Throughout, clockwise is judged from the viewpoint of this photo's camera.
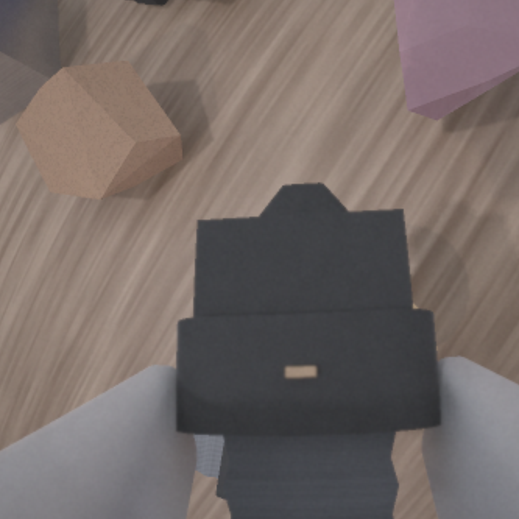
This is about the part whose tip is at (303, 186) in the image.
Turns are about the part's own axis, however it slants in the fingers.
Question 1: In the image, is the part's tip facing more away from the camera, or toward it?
Away
